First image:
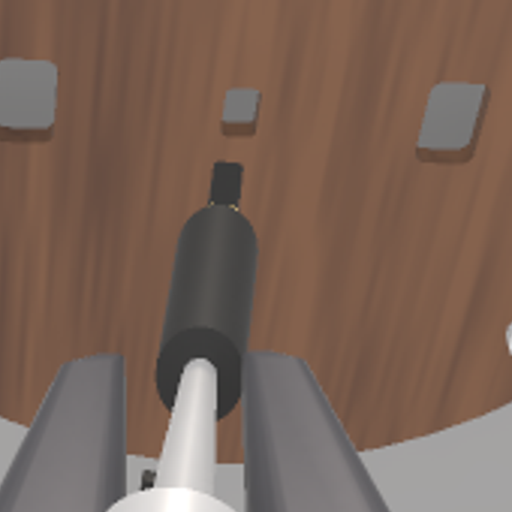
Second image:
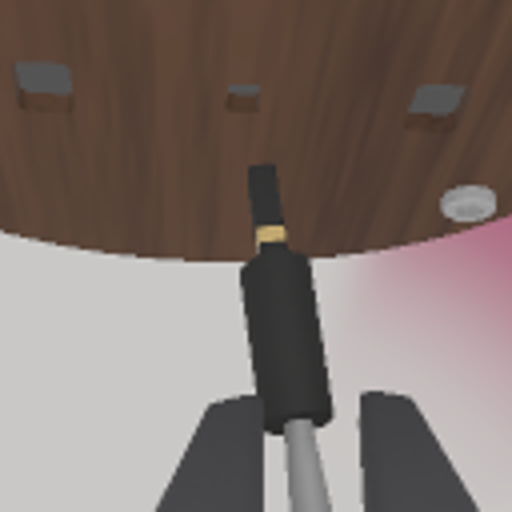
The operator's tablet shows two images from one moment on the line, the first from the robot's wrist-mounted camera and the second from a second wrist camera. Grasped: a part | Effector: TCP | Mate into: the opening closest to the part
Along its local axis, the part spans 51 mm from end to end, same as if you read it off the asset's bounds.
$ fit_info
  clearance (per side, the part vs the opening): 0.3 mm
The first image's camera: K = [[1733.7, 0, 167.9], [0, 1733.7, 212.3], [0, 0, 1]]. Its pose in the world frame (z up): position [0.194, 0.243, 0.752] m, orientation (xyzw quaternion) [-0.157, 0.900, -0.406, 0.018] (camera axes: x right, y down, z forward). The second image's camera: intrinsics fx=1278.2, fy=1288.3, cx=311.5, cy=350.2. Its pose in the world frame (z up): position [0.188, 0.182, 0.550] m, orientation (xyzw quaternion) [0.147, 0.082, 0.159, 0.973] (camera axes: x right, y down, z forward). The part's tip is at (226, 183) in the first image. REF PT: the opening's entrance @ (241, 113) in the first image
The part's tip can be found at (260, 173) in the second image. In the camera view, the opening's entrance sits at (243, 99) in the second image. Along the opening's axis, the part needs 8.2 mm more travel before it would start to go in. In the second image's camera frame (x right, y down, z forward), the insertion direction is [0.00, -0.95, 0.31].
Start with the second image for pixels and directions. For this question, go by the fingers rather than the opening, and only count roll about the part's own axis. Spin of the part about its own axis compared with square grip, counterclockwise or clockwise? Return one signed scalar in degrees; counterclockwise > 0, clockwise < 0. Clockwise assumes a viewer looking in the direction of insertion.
-5
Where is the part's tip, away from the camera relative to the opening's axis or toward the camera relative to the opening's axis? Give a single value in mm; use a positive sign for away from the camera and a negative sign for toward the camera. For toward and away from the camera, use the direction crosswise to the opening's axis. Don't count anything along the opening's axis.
-1
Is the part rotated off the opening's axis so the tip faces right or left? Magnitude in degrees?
left, 9 degrees
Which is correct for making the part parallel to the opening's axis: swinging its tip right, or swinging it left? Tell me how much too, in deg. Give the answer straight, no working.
right, 9 degrees
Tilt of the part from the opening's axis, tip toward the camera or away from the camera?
toward
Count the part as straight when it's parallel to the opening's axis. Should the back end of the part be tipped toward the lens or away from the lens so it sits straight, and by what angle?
Toward the lens, 4°
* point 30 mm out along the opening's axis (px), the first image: (268, 369)
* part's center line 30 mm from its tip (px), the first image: (190, 440)
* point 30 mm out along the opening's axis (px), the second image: (238, 405)
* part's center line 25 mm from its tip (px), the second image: (300, 439)
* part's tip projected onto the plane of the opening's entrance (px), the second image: (261, 94)
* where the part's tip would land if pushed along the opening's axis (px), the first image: (221, 121)
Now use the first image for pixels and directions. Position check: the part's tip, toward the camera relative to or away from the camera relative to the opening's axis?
away
